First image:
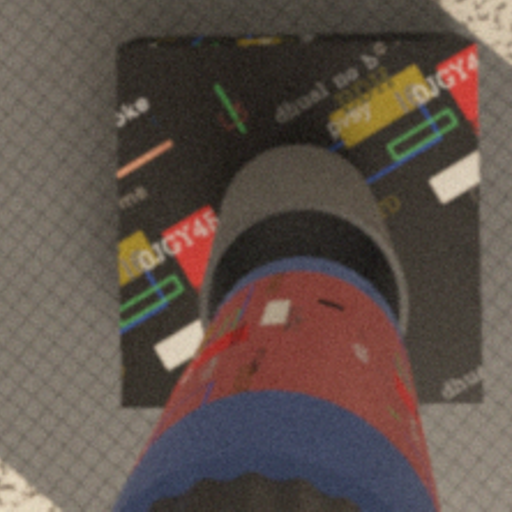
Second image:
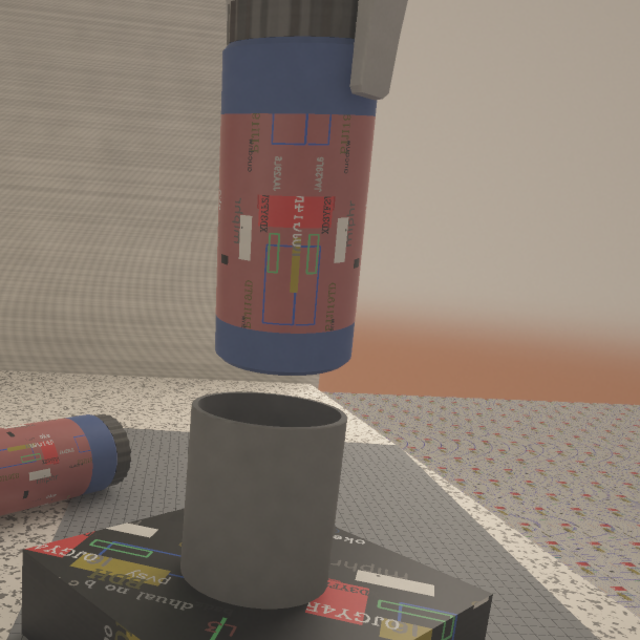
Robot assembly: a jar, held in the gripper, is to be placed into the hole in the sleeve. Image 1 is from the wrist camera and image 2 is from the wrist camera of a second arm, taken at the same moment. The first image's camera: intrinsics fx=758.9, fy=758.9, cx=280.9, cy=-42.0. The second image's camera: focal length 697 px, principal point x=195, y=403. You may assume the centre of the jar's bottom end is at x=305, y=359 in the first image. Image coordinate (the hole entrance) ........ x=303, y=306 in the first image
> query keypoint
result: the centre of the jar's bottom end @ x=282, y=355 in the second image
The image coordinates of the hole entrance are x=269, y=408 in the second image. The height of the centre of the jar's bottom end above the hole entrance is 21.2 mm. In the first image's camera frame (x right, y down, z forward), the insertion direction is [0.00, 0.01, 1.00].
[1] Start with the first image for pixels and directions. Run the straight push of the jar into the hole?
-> Not yet. Swing the jar's rear end 4° right and 8° farther from the camera, pivoting on its leading end. Move the jar 5 mm closer to the camera. Then slide it straight in.
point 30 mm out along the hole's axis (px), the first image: x=306, y=359
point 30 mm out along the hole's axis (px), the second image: x=276, y=333
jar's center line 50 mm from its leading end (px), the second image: x=290, y=226
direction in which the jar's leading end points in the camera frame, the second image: [-0.02, 0.93, 0.36]
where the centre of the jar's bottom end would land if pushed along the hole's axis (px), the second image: x=277, y=407
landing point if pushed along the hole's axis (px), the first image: x=303, y=322
